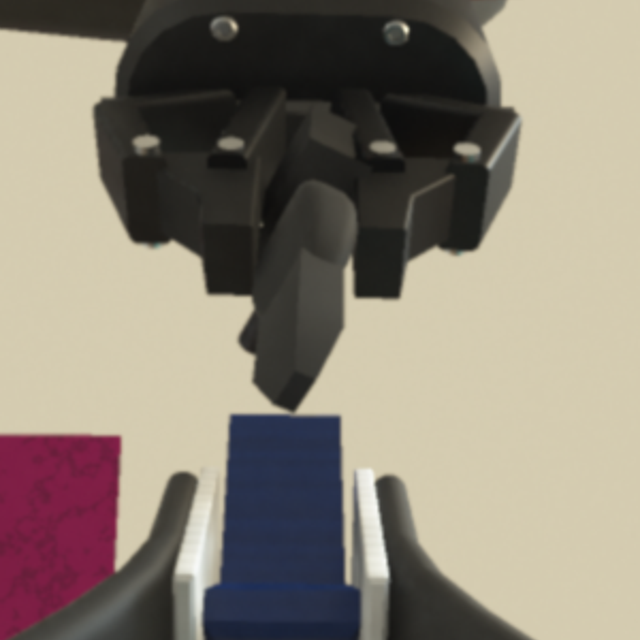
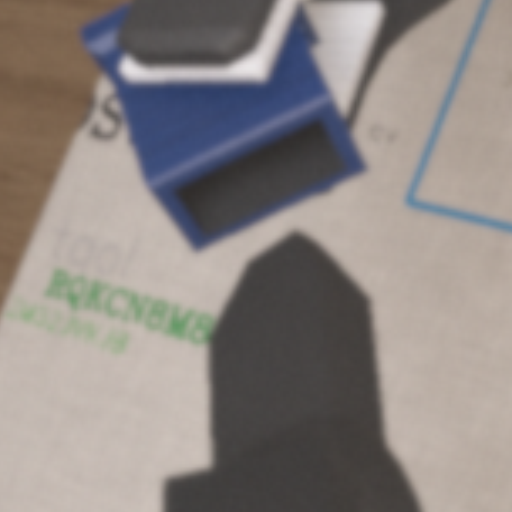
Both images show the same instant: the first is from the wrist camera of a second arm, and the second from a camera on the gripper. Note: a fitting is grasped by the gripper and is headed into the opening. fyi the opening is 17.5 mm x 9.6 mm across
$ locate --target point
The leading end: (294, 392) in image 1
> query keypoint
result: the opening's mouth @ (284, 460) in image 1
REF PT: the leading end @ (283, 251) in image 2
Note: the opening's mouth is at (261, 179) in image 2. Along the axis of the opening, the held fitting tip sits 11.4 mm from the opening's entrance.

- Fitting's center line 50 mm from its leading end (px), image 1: (306, 213)
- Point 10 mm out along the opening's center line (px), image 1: (285, 398)
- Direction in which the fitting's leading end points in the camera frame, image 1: [-0.02, 0.56, -0.83]
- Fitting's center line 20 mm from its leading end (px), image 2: (294, 420)
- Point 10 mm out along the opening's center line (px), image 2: (287, 245)
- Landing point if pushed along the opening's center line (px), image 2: (252, 174)
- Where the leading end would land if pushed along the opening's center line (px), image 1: (294, 463)

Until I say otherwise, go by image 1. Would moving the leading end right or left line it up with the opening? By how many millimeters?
Left, 1 mm

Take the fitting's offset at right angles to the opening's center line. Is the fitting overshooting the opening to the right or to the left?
right

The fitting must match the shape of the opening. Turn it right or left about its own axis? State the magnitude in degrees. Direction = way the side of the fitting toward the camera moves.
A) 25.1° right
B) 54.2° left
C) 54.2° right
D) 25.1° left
D

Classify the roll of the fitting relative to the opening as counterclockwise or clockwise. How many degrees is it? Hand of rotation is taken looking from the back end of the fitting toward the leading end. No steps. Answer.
Counterclockwise, 25.1°

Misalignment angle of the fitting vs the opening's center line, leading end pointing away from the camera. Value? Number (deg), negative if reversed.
-13.5

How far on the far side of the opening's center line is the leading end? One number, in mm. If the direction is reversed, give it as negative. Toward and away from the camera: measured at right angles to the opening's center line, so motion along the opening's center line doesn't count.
1

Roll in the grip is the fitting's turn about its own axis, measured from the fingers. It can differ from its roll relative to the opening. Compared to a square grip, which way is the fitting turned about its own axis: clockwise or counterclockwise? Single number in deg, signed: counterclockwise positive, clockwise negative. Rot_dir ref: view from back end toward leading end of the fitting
25.7
